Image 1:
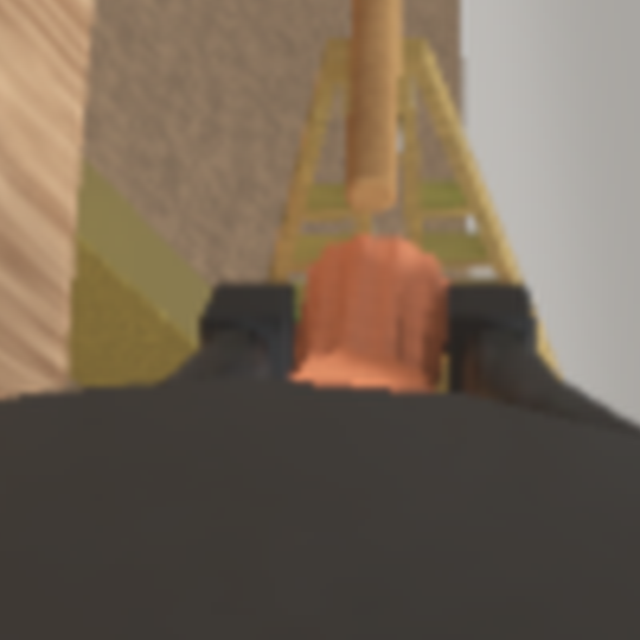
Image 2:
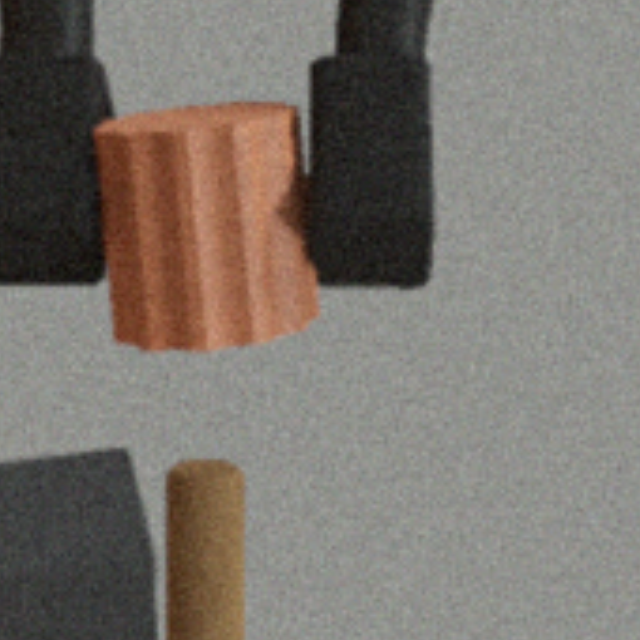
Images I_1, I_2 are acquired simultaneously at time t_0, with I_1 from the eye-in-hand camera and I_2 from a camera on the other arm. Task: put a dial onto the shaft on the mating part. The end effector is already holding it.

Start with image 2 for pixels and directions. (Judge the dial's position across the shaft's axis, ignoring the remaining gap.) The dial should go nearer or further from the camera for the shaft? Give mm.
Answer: Further, 1.6 mm.

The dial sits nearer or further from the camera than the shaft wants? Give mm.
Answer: Nearer, 1.6 mm.

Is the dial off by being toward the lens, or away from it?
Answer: Toward the lens, 1.6 mm.

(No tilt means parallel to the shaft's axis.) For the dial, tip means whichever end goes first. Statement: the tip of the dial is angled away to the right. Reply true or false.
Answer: true

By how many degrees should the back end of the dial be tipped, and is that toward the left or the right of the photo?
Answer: 5.4°, toward the right.

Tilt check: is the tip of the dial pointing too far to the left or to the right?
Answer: right

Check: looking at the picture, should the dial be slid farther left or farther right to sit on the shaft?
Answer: Farther left

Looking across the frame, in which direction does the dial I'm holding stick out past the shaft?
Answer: To the right.
